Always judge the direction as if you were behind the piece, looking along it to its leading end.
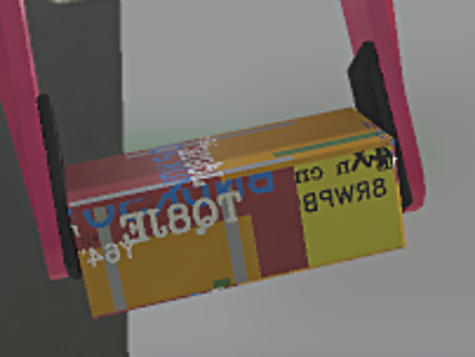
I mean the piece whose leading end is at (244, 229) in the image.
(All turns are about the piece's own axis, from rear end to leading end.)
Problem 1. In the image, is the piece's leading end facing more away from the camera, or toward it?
Toward

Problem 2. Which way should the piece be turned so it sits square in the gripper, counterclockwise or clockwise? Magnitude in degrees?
1.9° counterclockwise
